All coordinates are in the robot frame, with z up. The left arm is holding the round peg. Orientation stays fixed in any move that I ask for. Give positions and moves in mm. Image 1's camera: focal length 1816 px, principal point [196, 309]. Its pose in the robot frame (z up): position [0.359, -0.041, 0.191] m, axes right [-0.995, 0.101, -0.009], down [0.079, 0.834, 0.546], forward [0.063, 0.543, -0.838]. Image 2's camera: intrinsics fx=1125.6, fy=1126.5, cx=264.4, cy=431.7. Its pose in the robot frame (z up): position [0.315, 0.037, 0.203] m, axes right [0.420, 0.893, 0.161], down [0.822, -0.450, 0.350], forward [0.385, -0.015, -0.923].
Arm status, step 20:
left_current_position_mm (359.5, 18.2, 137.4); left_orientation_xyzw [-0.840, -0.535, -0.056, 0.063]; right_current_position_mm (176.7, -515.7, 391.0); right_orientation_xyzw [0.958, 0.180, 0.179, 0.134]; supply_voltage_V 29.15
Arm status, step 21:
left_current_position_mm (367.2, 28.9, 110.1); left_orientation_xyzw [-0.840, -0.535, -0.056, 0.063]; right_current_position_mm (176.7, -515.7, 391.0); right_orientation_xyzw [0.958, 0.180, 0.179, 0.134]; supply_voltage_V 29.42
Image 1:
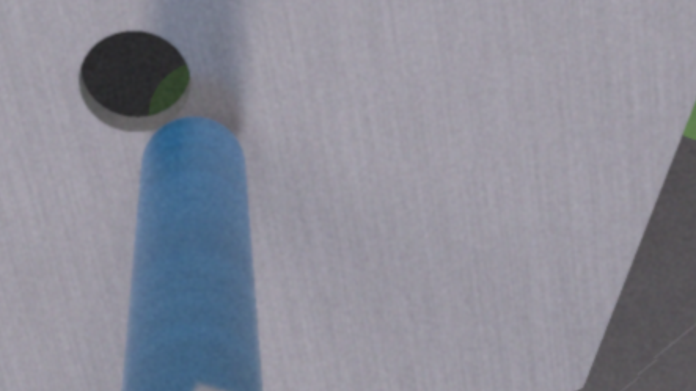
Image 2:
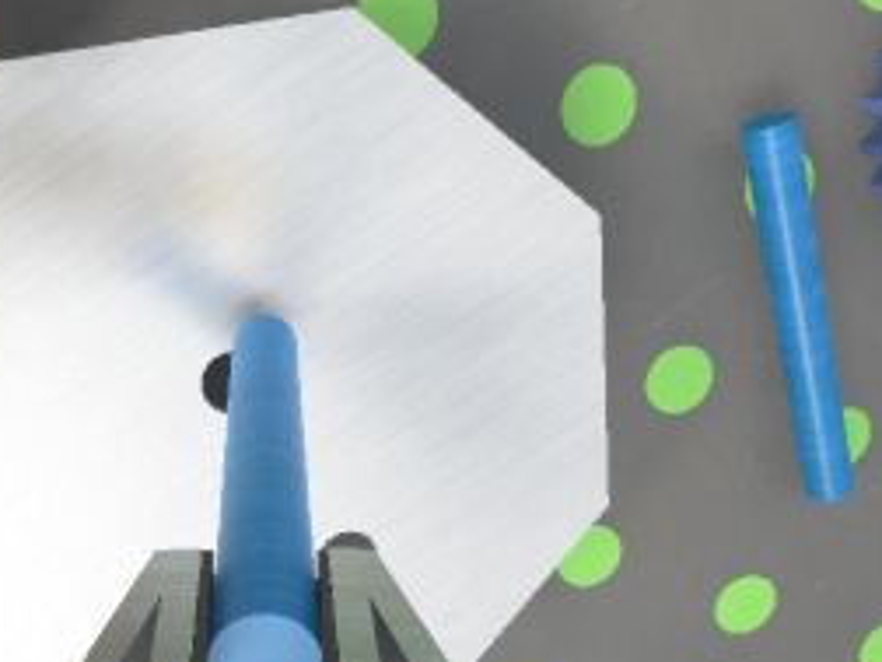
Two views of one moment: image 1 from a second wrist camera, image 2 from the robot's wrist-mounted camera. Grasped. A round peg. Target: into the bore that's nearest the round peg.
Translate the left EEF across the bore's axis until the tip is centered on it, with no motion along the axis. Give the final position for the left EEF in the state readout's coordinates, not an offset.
(372.1, 22.2, 110.1)
